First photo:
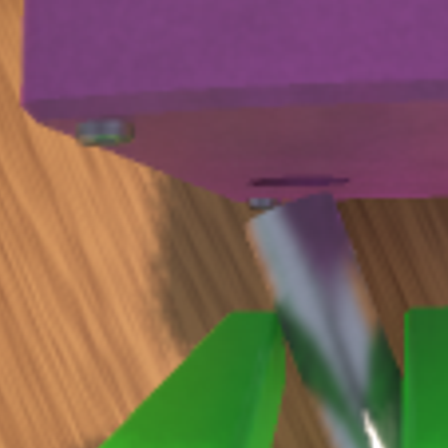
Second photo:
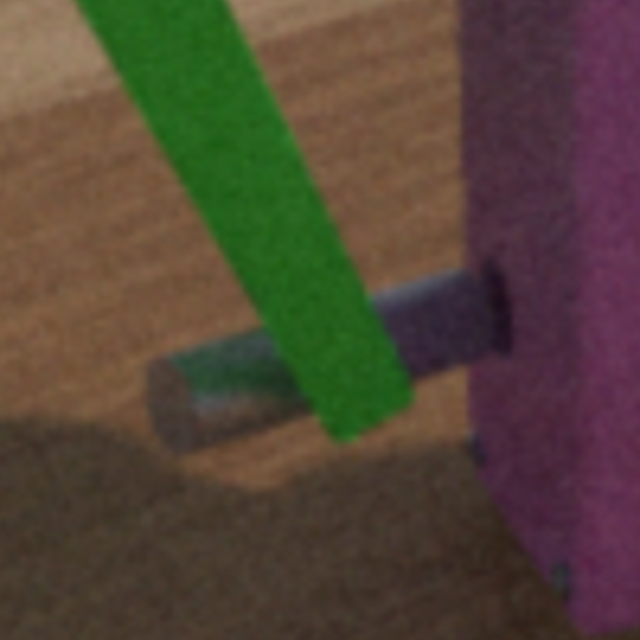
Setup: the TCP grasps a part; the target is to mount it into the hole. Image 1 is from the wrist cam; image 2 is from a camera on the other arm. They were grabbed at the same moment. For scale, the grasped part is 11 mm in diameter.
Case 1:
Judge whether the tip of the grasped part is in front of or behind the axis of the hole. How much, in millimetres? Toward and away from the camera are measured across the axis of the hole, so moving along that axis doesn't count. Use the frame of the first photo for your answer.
behind, 1.2 mm

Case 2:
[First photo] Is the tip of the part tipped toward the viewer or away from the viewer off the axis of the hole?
away

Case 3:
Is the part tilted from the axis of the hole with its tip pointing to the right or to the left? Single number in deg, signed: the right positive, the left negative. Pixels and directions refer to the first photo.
-19

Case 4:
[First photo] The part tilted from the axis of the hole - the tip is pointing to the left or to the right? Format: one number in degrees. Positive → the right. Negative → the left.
-19
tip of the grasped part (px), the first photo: (287, 211)
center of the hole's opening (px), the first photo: (299, 182)
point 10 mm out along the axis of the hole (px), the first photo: (300, 268)
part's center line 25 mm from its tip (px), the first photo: (364, 412)
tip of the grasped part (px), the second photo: (466, 315)
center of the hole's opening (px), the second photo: (496, 308)
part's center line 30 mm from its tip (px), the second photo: (245, 383)
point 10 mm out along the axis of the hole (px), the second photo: (413, 322)
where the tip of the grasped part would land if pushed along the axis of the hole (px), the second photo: (493, 310)
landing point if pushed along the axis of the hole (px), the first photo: (287, 183)
